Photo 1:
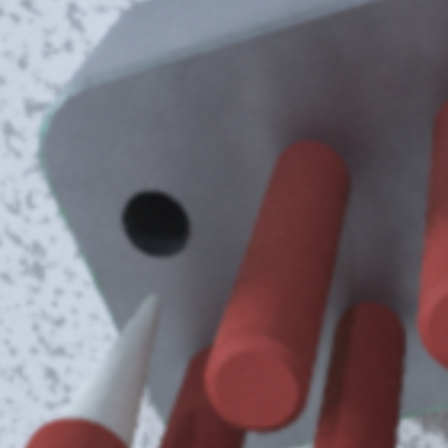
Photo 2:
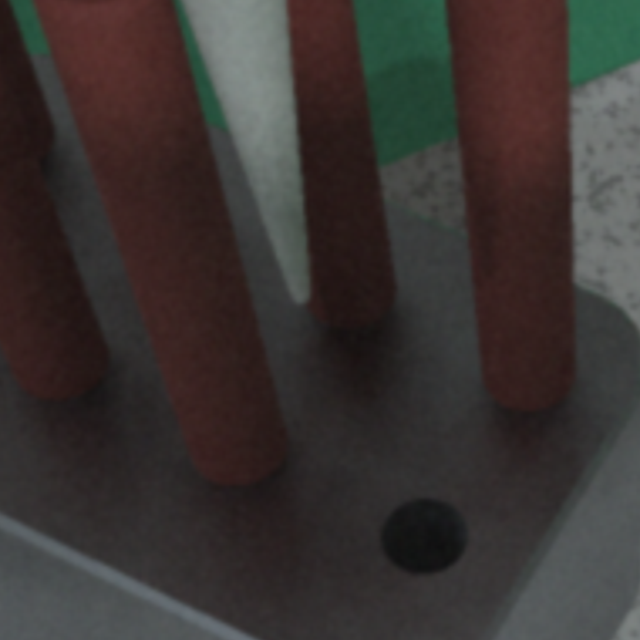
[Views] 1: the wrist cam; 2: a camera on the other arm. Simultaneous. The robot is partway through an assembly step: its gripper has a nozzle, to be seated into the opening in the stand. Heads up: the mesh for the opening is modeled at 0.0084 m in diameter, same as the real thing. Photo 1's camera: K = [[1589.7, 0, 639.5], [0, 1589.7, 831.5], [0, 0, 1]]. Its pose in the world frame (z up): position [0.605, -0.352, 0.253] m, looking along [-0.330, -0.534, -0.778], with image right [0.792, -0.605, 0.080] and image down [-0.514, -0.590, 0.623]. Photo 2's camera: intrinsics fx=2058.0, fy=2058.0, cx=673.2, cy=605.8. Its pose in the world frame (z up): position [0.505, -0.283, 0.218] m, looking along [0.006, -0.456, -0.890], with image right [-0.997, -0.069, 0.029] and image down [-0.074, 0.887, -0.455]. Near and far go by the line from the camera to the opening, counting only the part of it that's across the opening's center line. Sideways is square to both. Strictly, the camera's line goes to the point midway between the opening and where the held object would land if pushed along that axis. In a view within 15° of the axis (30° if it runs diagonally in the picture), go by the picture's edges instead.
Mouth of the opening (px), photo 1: x=156, y=224
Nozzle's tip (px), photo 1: x=153, y=301
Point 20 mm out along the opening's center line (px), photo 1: x=129, y=280
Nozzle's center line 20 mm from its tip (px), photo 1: x=121, y=376
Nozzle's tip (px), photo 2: x=301, y=295
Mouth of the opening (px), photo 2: x=424, y=536
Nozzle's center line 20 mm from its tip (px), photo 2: x=264, y=130
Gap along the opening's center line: 37 mm
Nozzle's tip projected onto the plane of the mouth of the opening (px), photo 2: x=352, y=522
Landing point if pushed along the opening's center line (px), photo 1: x=201, y=193
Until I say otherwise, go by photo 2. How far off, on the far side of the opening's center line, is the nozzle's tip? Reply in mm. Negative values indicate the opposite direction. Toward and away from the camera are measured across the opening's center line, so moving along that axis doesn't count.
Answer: 3
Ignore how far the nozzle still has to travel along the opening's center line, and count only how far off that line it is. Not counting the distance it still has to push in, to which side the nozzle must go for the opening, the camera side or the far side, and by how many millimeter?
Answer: To the camera side, 3 mm.
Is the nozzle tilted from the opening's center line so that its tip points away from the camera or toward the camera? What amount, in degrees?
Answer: 0°
